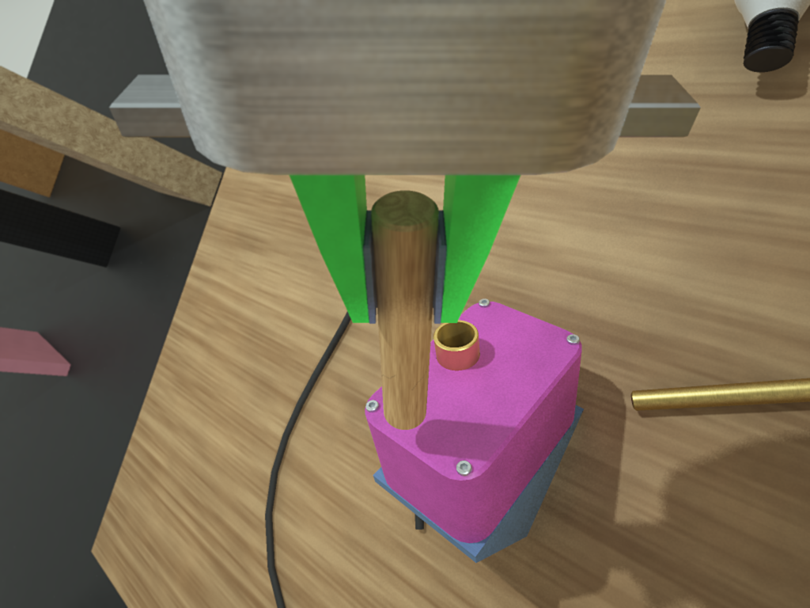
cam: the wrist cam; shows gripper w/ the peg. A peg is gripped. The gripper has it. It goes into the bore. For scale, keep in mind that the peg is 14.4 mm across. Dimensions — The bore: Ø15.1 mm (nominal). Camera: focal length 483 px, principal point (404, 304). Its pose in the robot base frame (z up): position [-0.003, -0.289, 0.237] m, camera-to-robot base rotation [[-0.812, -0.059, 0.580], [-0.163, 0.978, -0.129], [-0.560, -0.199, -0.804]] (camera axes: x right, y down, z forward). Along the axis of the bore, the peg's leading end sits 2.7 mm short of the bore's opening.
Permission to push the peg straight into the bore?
Not yet. Tilt the peg's tail end 8 deg left and 9 deg farther from the camera, pivoting on its tip. Shift the peg 23 mm right and 37 mm farther from the camera. Then slide it straight in.

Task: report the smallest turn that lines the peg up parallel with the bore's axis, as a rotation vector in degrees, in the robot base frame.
[3, 8, 8]

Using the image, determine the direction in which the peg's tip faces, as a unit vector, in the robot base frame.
[0.38, 0.57, -0.72]

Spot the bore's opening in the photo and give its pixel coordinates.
(455, 334)

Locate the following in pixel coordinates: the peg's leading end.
(405, 411)

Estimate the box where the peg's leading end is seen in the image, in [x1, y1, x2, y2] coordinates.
[386, 395, 423, 428]

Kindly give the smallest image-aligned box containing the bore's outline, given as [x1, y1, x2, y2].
[436, 321, 474, 347]

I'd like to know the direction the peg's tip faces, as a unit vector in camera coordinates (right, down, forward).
[0.00, 0.68, 0.73]

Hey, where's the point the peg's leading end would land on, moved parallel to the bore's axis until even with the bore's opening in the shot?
(406, 416)

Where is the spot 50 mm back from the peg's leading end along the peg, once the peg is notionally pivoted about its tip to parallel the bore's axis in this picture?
(378, 296)
